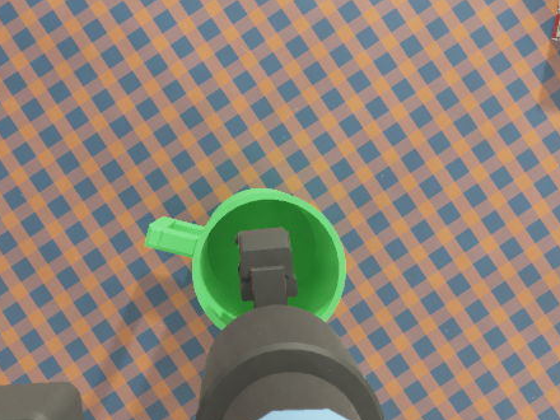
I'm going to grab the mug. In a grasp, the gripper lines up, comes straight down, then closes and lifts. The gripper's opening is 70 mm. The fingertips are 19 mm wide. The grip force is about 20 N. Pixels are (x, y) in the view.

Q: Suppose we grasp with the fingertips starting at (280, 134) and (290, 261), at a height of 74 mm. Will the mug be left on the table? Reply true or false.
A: false
